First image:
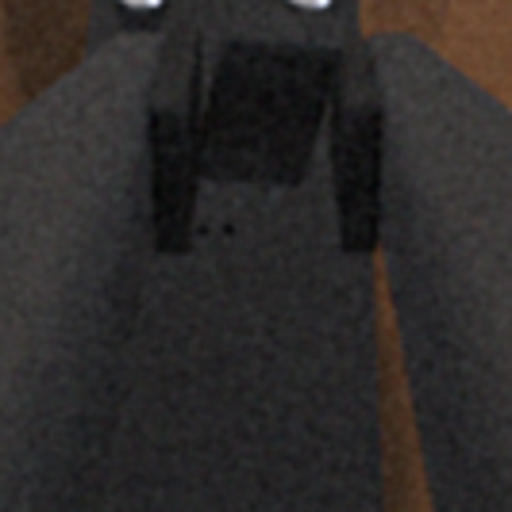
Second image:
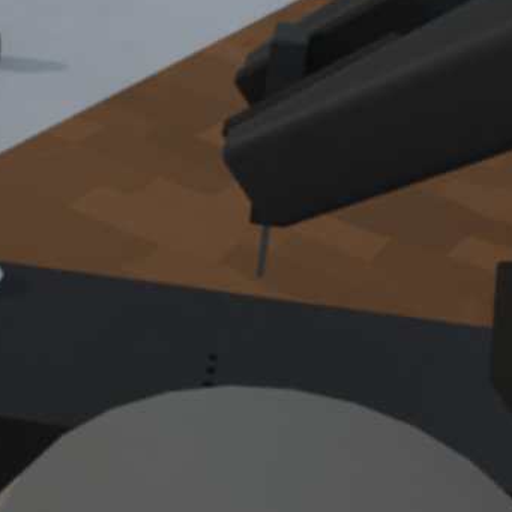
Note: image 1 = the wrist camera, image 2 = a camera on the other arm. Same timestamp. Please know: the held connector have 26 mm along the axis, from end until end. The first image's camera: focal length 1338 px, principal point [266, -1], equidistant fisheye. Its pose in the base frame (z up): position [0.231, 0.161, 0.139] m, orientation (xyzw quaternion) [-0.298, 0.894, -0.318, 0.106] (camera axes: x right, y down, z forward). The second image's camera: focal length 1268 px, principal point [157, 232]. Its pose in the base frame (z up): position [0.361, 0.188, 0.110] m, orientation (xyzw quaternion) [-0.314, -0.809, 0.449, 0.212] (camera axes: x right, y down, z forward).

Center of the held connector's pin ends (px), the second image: [261, 266]
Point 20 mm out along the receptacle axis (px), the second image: [227, 214]
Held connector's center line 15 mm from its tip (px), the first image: [263, 109]
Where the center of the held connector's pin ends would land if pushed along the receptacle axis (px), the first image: [241, 267]
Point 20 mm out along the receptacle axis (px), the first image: [193, 114]
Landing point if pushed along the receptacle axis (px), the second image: [250, 355]
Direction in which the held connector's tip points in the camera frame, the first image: [-0.14, 0.63, 0.77]
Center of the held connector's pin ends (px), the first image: [239, 204]
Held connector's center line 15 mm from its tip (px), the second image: [277, 135]
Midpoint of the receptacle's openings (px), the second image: [210, 370]
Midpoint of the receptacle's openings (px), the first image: [202, 229]
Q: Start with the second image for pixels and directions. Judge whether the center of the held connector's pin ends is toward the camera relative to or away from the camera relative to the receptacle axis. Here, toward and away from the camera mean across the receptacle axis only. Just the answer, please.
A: Away
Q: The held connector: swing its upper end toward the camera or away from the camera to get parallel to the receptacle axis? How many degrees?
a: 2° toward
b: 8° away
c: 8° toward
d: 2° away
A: c
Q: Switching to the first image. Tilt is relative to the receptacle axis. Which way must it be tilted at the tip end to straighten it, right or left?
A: right
